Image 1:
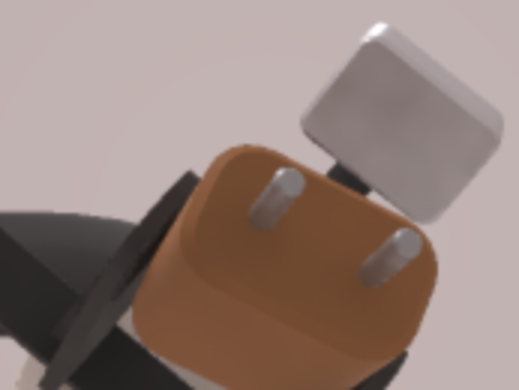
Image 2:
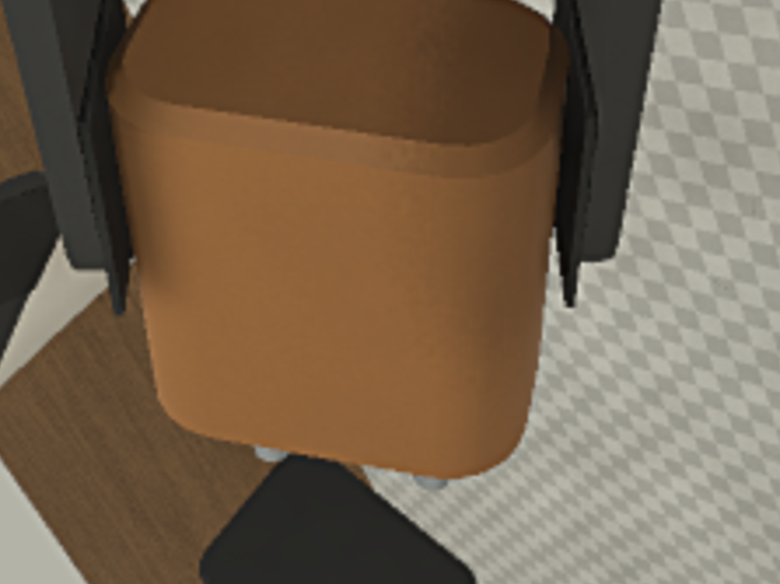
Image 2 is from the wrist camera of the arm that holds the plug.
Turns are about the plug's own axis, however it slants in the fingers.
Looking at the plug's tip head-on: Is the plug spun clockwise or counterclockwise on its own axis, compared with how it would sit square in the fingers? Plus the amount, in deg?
counterclockwise, 14 degrees
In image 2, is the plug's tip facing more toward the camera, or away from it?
away
